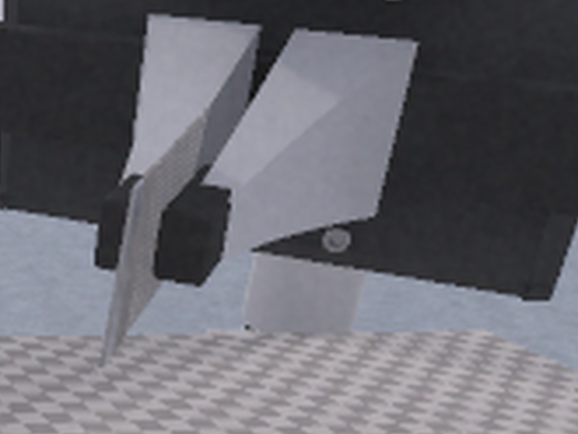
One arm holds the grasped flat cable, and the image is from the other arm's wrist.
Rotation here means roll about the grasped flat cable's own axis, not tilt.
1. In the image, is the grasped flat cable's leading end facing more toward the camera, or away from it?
Toward
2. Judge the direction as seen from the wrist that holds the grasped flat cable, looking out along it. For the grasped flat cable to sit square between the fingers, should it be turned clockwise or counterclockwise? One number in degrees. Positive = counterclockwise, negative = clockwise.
-3.5
